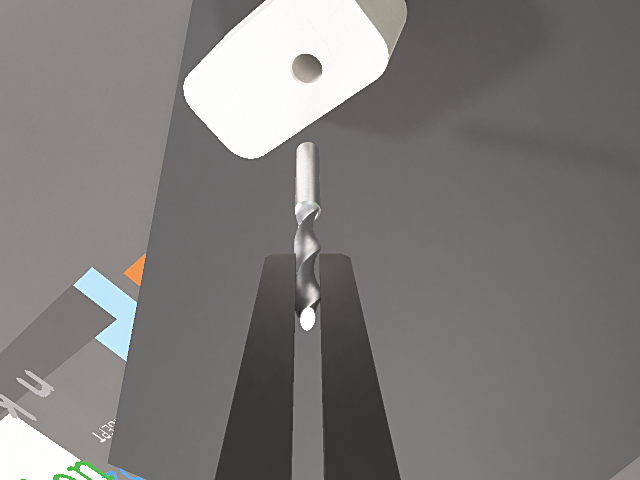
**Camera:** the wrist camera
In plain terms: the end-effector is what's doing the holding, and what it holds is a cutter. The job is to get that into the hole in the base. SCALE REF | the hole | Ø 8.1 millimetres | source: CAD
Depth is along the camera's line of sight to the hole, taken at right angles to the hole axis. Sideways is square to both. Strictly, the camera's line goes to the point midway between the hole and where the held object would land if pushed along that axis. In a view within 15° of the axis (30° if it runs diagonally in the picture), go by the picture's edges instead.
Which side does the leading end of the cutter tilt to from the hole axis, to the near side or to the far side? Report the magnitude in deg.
far side, 8.7°
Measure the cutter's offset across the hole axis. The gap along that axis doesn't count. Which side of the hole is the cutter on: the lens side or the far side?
the far side
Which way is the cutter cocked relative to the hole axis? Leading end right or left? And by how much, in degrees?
left, 12.8°
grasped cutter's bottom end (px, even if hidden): (307, 150)
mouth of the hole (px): (306, 69)
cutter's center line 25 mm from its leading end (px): (307, 201)
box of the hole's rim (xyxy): [291, 54, 322, 84]
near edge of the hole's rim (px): (313, 56)
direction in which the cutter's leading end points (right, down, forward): [-0.01, -0.60, 0.80]
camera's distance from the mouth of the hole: 17.3 cm
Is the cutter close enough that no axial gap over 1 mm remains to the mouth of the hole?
yes
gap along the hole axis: 0.8 mm
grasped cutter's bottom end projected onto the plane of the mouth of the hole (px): (308, 149)
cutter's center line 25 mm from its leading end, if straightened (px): (280, 202)
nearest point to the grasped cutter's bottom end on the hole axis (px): (305, 70)
